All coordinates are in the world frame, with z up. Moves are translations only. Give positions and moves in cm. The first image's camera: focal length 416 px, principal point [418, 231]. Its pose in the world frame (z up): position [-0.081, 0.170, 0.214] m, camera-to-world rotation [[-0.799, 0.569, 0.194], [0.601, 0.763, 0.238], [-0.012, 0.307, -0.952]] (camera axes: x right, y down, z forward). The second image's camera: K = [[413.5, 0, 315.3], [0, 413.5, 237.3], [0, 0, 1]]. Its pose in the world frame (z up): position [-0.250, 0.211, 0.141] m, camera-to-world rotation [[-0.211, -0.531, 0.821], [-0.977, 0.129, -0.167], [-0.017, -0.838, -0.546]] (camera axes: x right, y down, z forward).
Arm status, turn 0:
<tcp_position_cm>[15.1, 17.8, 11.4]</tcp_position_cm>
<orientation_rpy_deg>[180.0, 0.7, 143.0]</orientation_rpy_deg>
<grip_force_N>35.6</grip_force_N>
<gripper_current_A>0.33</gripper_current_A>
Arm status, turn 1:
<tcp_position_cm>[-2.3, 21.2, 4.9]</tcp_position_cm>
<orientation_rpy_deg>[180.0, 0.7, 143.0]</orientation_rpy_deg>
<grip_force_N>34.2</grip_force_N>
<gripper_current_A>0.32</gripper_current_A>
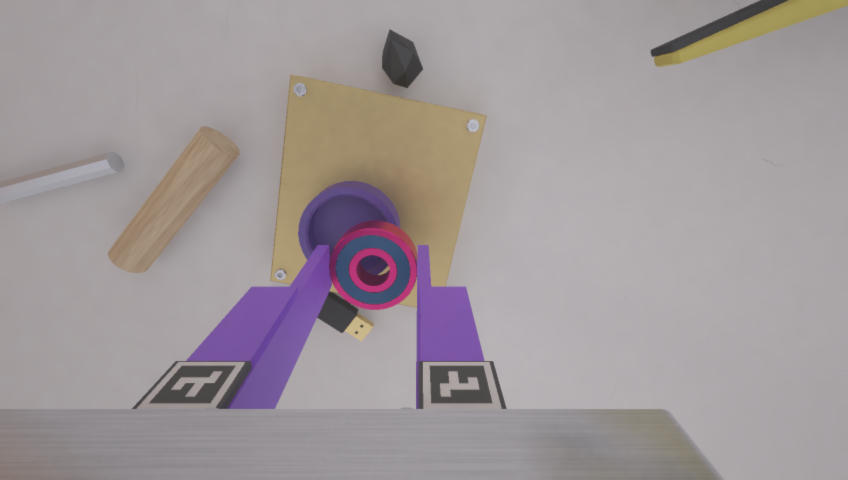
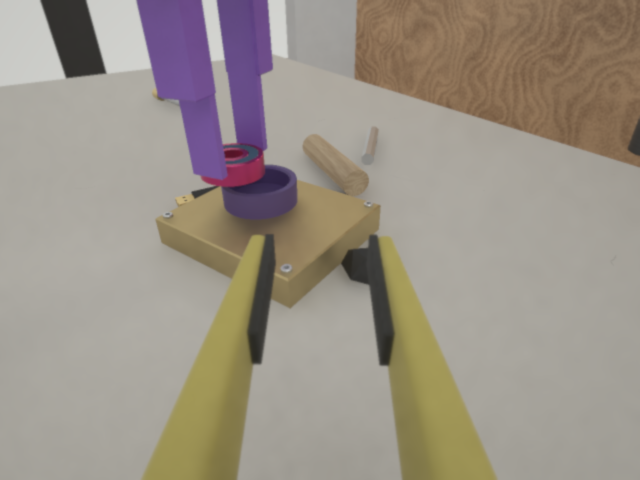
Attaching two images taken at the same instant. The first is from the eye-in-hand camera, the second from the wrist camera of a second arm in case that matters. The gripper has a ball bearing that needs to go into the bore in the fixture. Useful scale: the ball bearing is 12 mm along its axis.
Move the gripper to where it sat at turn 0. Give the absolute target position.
[15.1, 17.8, 11.4]
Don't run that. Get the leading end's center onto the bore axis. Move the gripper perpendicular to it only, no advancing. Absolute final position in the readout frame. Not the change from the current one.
[-1.7, 19.7, 4.9]
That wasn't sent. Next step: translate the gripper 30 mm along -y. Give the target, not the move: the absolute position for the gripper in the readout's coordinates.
[-2.3, 18.2, 4.9]
